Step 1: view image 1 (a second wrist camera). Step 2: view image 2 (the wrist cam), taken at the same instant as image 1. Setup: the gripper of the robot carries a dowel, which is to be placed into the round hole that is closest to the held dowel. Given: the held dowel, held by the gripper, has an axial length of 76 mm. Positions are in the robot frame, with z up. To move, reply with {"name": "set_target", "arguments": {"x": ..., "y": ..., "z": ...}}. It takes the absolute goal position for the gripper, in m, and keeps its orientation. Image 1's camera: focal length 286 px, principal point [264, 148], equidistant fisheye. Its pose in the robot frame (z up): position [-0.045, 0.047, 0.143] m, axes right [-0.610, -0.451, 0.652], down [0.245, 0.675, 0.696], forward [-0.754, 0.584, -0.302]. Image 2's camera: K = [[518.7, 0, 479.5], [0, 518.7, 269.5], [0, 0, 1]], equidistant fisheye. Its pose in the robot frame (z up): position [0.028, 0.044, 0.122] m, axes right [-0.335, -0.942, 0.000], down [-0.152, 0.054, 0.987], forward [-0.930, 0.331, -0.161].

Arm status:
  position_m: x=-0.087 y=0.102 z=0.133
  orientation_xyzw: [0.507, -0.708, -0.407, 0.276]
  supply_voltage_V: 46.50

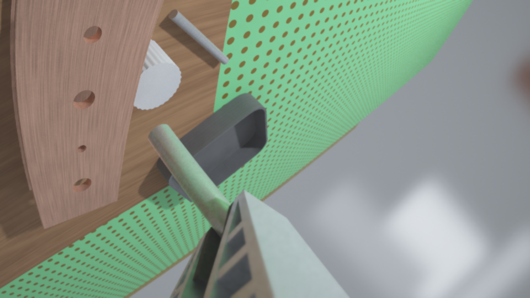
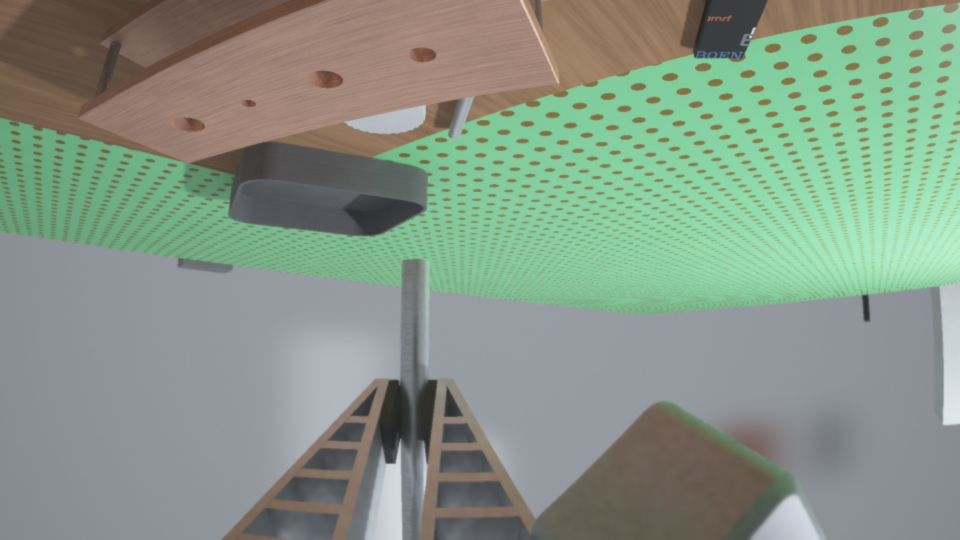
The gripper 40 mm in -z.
{"name": "set_target", "arguments": {"x": -0.087, "y": 0.102, "z": 0.093}}
